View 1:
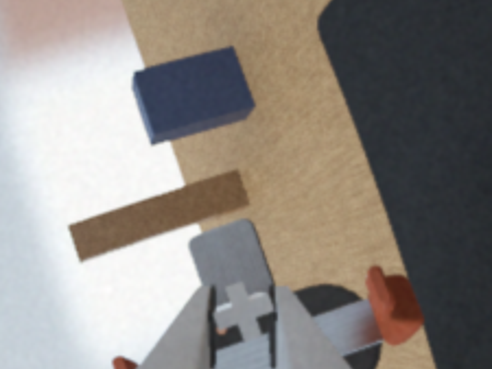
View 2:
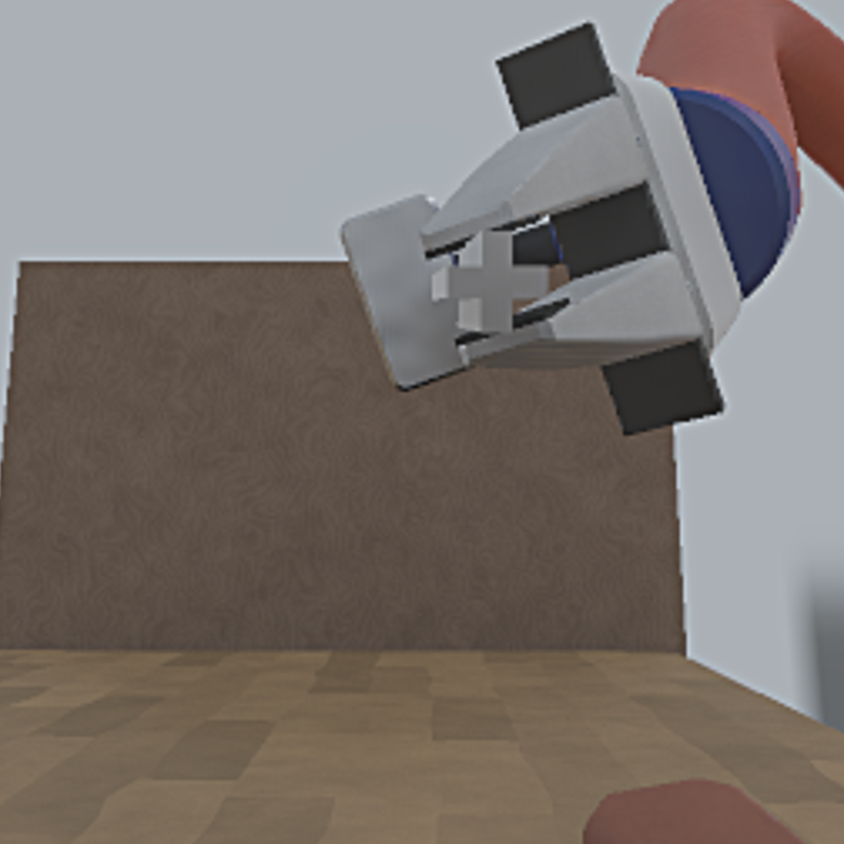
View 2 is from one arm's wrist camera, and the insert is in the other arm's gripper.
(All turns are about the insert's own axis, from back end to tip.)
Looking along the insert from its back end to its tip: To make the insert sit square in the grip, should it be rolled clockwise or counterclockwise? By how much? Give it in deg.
19.2° clockwise
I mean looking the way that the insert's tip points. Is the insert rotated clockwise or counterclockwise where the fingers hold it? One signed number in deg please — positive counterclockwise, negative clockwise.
19.2
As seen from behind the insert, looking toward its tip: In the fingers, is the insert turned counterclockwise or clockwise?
Counterclockwise
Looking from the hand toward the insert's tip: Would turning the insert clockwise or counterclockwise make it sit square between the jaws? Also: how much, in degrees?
19.2° clockwise
